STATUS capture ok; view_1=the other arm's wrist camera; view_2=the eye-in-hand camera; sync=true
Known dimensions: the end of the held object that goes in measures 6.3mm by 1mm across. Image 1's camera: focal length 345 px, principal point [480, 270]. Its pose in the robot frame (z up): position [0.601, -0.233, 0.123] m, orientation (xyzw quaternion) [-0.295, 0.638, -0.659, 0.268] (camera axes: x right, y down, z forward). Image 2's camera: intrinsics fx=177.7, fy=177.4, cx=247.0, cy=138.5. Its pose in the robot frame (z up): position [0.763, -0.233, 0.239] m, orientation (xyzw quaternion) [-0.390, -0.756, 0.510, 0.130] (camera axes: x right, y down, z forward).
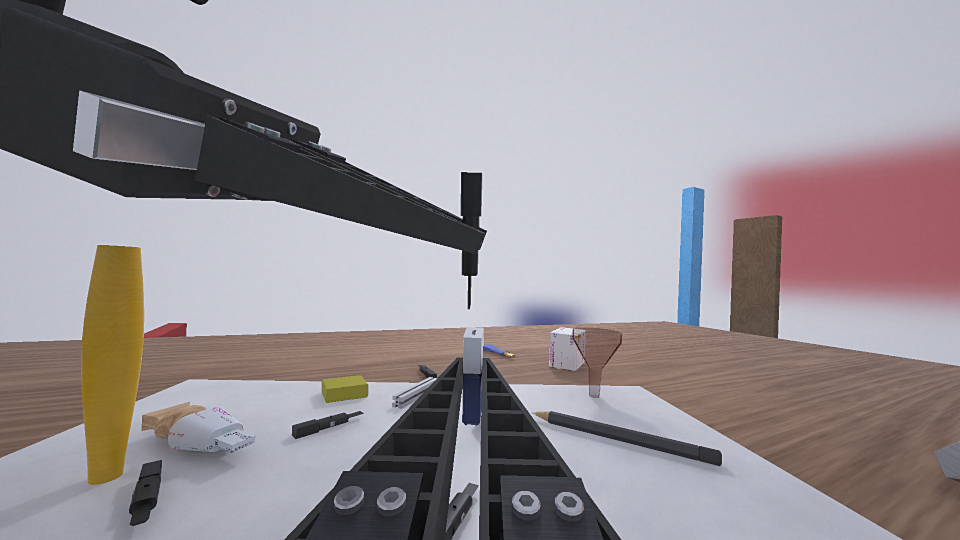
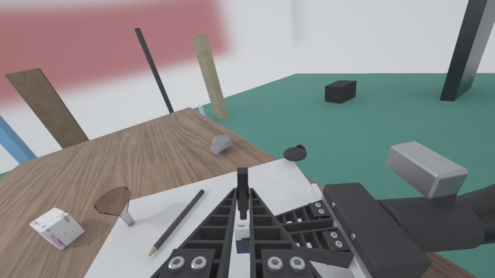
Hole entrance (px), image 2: [241, 225]
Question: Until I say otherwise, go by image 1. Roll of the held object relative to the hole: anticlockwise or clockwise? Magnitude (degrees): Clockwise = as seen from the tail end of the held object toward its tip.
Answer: Hard to tell from this view: probably between 21 degrees clockwise and 9 degrees anticlockwise. A closer look or another angle would help.
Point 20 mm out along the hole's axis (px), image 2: [240, 210]
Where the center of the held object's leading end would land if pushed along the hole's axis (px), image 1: [468, 334]
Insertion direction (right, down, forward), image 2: [0.05, 0.88, 0.47]
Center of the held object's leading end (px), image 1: [469, 307]
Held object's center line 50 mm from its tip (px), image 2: [242, 173]
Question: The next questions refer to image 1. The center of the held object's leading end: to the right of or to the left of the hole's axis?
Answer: Left
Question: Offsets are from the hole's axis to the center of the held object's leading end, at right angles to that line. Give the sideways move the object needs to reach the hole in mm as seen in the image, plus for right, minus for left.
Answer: +2.2 mm
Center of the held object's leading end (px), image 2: [243, 219]
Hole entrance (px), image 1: [473, 332]
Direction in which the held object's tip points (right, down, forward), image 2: [0.00, 0.89, 0.46]
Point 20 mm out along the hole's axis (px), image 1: [474, 285]
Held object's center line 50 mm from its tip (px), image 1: [472, 180]
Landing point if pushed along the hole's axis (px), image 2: [244, 227]
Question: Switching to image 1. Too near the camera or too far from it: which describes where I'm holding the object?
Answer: Too near the camera.
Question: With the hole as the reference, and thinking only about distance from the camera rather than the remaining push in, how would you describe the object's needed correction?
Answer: Further from the camera
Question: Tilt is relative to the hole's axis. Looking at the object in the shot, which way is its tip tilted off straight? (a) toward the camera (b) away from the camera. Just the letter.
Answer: b
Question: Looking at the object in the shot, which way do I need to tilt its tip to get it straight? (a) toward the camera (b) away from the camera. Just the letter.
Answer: a
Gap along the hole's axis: 11.1 mm
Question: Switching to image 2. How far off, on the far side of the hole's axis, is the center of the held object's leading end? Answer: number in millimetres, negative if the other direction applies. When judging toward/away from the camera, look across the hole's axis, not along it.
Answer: -2.2
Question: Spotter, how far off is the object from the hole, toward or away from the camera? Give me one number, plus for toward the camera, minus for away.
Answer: +2.2 mm
